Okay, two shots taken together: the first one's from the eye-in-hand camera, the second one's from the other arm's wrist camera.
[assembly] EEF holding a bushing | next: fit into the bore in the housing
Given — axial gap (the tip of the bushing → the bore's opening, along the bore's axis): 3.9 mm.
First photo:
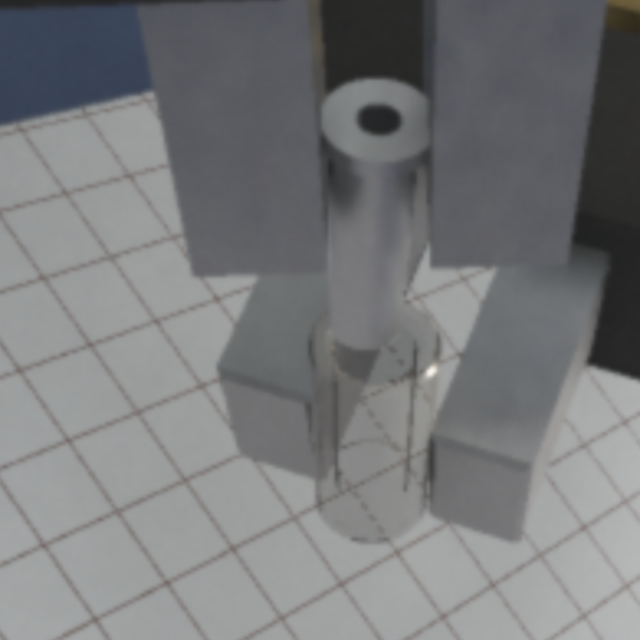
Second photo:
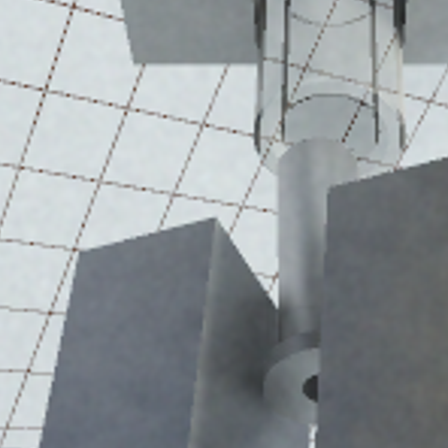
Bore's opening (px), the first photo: (375, 343)
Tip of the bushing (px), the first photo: (364, 321)
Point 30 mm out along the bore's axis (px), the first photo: (380, 138)
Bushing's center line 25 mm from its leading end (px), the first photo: (377, 147)
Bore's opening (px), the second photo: (329, 140)
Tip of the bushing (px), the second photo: (318, 170)
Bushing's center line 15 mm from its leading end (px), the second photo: (323, 277)
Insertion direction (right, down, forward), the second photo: [0.00, -0.82, 0.57]
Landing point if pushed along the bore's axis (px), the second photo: (318, 144)
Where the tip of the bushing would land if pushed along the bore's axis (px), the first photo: (364, 344)
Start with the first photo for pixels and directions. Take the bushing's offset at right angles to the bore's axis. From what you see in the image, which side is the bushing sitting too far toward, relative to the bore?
The left
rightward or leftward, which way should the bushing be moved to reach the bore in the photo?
rightward
